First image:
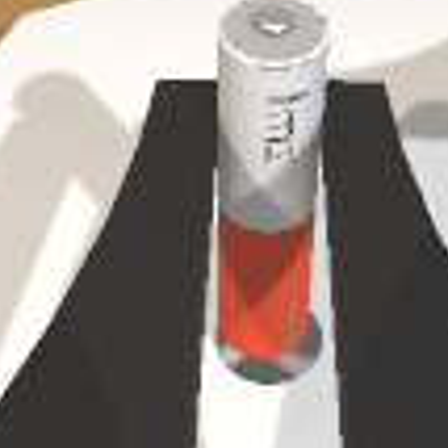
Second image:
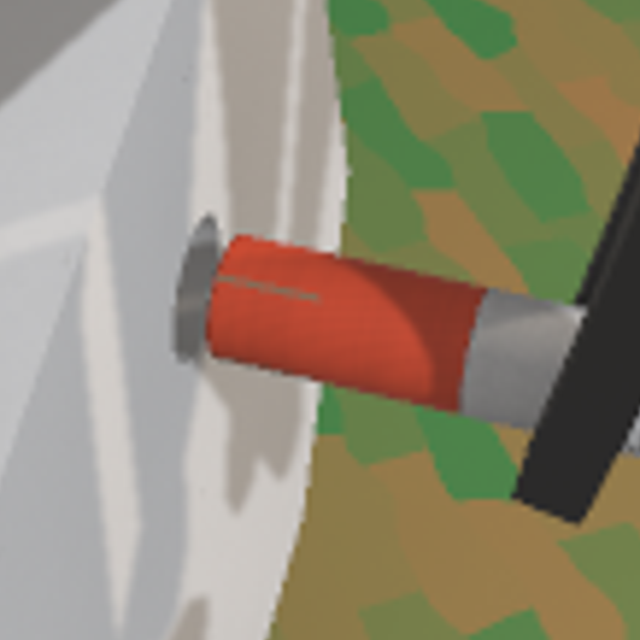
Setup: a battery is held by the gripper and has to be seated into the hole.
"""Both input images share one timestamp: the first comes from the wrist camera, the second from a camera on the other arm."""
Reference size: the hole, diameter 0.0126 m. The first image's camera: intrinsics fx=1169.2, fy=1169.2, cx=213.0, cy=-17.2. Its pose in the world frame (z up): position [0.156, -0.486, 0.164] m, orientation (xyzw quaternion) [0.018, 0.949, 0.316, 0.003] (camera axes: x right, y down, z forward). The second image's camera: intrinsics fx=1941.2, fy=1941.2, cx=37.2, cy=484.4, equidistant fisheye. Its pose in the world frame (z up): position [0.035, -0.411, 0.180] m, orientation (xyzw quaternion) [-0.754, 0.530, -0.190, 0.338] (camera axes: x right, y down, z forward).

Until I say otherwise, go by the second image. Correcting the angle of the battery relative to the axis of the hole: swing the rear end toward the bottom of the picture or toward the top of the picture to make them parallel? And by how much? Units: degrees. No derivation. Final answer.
1° up

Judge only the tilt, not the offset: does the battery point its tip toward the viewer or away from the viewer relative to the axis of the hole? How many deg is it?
1° away
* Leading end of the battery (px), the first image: (262, 321)
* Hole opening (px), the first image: (268, 337)
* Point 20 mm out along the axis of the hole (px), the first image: (267, 221)
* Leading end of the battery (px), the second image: (224, 295)
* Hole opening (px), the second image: (197, 289)
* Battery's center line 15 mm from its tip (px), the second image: (400, 334)
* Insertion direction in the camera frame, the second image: [-0.93, -0.21, 0.31]
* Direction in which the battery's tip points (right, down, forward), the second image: [-0.91, -0.23, 0.33]
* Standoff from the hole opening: 2.2 mm
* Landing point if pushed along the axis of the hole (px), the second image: (199, 290)
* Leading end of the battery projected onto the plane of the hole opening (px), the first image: (262, 333)
